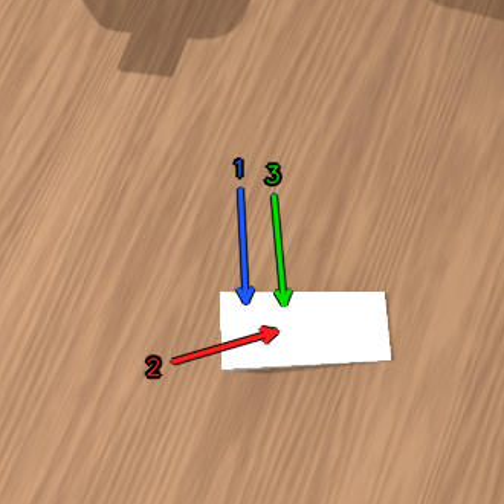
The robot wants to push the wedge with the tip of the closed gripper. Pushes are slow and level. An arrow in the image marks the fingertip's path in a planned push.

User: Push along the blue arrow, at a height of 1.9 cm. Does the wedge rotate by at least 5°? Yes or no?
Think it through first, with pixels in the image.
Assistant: The push goes from (240, 189) to (246, 301).
In the image, it goes mostly down.
The center of mass is at (286, 330).
The push's line passes left of the center of mass.
Pushing down, left of the center of mass, turns it counterclockwise.
Answer: Yes
